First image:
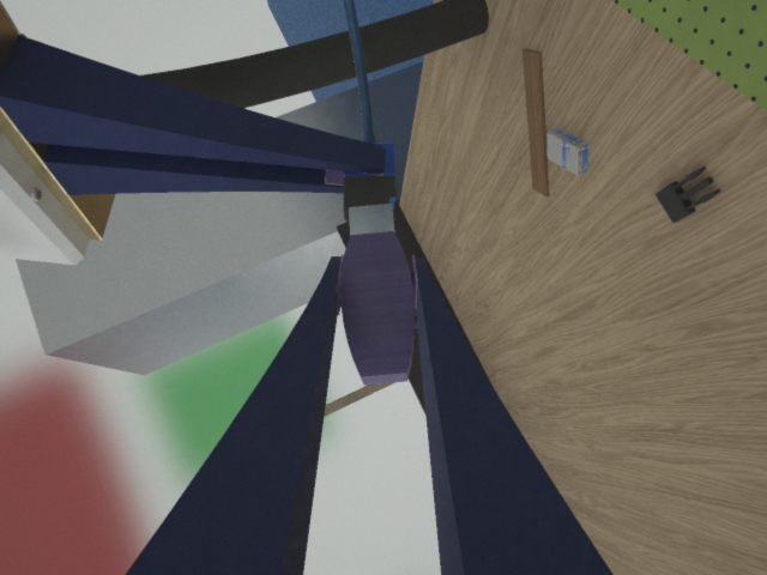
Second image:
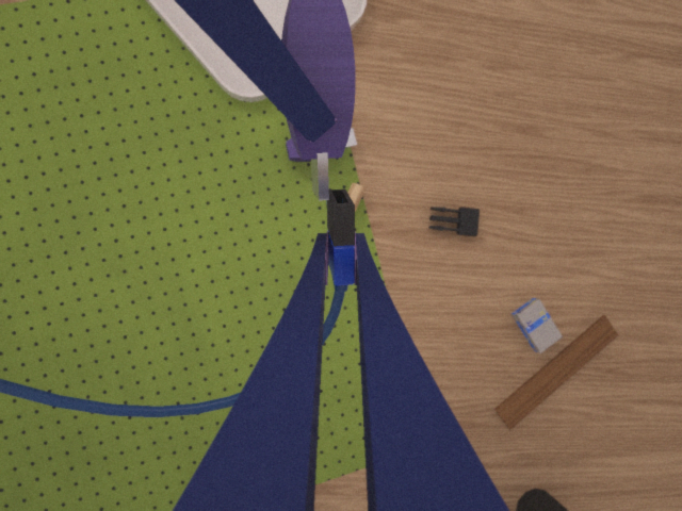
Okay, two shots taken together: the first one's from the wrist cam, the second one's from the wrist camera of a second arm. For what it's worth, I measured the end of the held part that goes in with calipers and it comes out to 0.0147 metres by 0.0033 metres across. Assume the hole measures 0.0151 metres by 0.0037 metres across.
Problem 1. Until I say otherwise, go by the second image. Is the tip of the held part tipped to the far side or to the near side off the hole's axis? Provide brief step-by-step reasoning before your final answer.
If it were straight, the held part would be seen about 74° from end-on
It's seen about 77° from end-on
Its back end leans 77 - 74 = 3° to the far side, so its tip points to the near side
Answer: Near side
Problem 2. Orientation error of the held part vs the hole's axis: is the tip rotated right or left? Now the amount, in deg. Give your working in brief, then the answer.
Tip at (320,195)
50 mm back along its center line: (314,28)
If it were straight, that would be at (315,27)
The difference has a component of 1.2 px left
At about 3.43 px/mm, that's 1.2 / 3.43 = 0.3 mm
Its back end leans asin(0.3 / 50) = 0° that way
Answer: 0°
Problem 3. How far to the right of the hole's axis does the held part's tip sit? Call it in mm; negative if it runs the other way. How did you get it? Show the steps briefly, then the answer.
Tip at (320,195), hole at (339,196)
Gap along the axis ≈ 0.7 mm
Pushed straight in, it lands at (320,197)
Its miss has a component of 19.4 px left
Scale that way ≈ 2.98 px/mm
Offset = 19.4 / 2.98 = 6.5 mm
Answer: -6.5
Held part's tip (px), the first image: (370,207)
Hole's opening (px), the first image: (370,215)
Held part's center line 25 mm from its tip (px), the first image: (376,274)
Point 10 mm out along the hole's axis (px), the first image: (370,241)
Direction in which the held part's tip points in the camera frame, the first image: [-0.08, -0.92, 0.38]
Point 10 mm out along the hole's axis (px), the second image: (339,167)
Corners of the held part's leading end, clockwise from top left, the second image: (312,191), (321,190), (328,199), (319,200)
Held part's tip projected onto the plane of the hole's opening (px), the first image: (370,205)
